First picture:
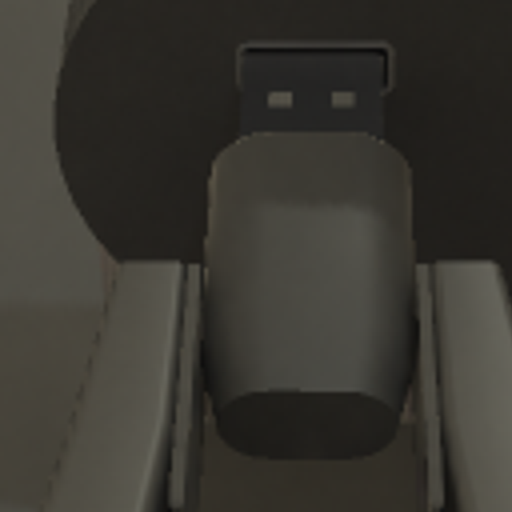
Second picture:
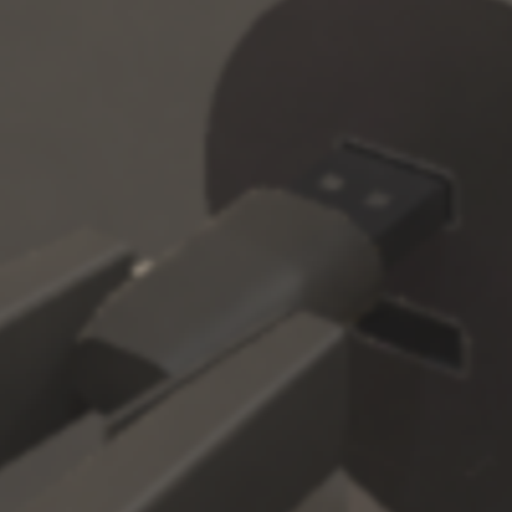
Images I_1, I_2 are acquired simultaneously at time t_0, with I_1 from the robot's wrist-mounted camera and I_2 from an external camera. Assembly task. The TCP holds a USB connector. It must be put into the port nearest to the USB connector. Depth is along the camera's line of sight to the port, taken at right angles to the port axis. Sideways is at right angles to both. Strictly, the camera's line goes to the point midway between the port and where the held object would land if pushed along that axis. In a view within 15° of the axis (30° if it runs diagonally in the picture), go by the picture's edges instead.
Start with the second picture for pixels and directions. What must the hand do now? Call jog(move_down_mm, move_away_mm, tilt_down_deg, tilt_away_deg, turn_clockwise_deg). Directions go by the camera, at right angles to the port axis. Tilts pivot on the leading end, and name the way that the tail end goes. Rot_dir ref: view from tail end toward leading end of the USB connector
jog(0.1, -0.3, 0, 0, 0)
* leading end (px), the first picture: [312, 71]
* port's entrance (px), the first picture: [315, 69]
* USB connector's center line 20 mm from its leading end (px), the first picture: [309, 245]
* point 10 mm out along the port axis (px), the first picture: [315, 151]
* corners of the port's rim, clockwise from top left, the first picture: [242, 47], [388, 47], [387, 90], [243, 90]
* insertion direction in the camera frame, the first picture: [0.00, -0.63, 0.77]
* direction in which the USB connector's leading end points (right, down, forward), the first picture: [0.01, -0.63, 0.77]
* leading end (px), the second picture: [393, 183]
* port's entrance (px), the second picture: [397, 182]
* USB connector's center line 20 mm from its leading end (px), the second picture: [257, 289]
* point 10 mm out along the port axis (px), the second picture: [331, 234]
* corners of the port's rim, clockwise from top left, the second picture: [340, 139], [452, 177], [455, 226], [343, 186]
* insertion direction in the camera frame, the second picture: [0.61, -0.34, 0.71]
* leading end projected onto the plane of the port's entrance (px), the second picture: [394, 182]
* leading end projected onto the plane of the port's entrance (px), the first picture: [312, 70]
